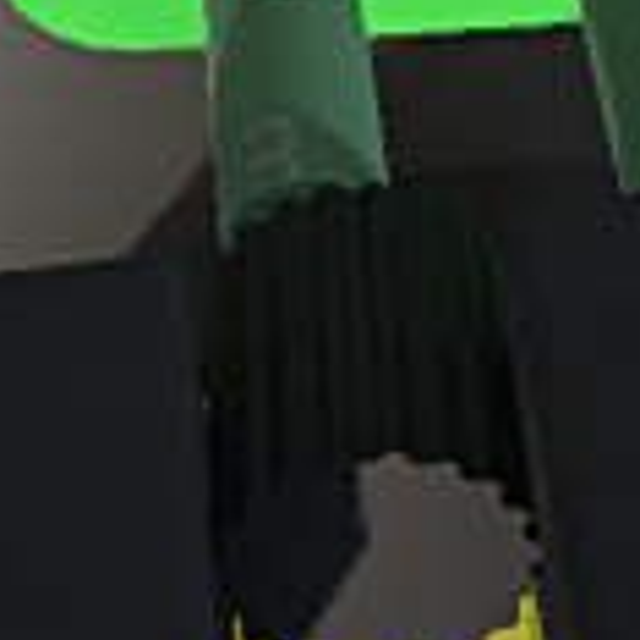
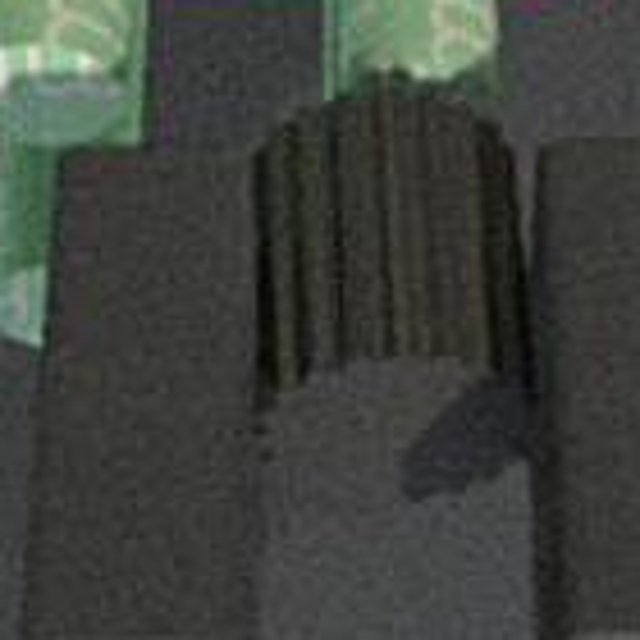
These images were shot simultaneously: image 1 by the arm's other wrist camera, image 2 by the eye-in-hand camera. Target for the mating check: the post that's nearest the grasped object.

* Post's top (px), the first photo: [309, 247]
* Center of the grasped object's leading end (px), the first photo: [357, 294]
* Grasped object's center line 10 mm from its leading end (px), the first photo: [368, 458]
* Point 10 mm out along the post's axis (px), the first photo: [326, 403]
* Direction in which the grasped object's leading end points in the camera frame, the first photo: [-0.03, -0.52, 0.86]
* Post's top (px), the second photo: [419, 110]
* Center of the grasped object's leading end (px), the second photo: [382, 171]
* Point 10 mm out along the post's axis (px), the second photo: [422, 262]
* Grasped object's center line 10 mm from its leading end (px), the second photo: [392, 327]
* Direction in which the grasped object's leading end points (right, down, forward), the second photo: [-0.06, -0.84, 0.55]
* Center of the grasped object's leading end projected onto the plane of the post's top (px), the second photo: [382, 114]
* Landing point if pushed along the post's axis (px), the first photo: [350, 237]
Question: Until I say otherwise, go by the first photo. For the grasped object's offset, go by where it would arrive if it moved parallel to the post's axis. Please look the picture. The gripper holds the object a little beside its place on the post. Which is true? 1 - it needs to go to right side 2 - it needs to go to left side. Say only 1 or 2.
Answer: 2
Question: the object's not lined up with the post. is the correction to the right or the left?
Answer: to the left
